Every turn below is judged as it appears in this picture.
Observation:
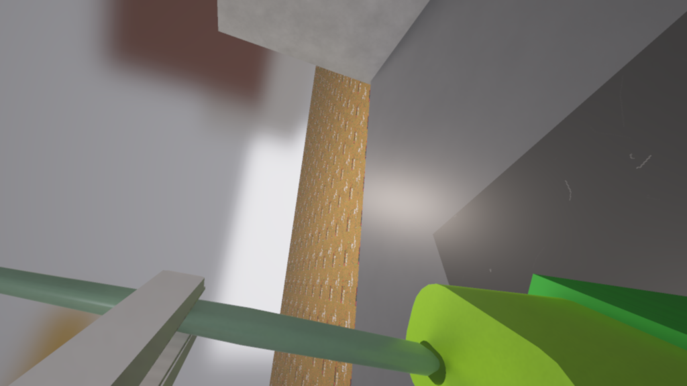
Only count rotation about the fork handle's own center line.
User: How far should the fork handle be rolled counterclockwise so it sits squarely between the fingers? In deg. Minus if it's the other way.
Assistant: -15.1
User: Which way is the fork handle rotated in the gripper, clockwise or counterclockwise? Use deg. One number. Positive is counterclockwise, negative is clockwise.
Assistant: 15.1
